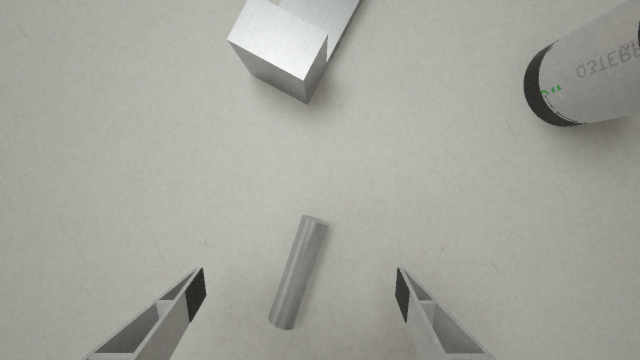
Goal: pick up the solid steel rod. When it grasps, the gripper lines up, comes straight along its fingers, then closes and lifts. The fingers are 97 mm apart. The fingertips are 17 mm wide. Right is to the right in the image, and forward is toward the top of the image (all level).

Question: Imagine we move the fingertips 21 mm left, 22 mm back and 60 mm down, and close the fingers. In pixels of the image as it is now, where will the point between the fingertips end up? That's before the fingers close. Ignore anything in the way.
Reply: (277, 280)

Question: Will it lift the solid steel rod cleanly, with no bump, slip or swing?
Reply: Yes.
